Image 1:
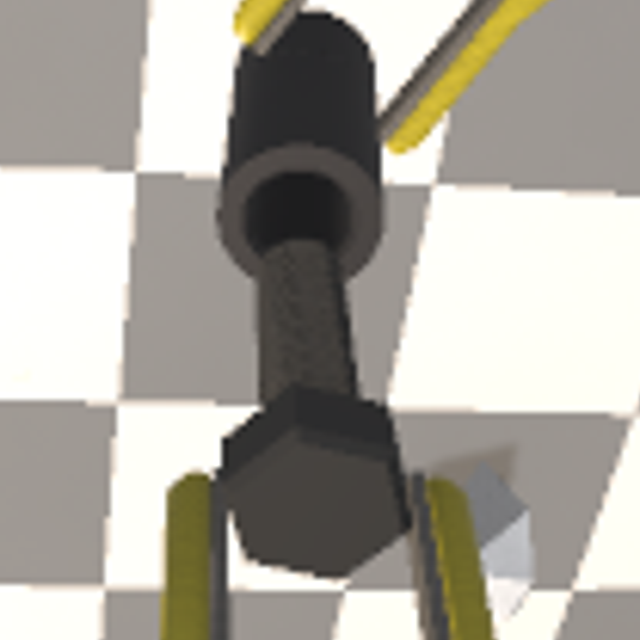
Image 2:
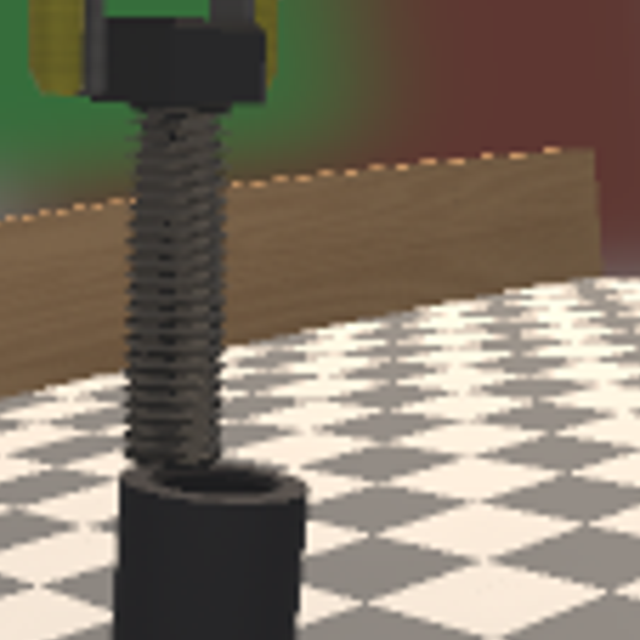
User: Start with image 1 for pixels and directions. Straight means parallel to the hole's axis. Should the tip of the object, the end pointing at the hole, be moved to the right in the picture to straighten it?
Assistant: Yes

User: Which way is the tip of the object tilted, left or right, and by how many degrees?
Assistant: Left, 3 degrees

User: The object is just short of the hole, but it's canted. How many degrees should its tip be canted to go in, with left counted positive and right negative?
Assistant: -3°

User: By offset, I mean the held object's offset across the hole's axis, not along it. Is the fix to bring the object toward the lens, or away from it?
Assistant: Toward the lens, 4.9 mm.
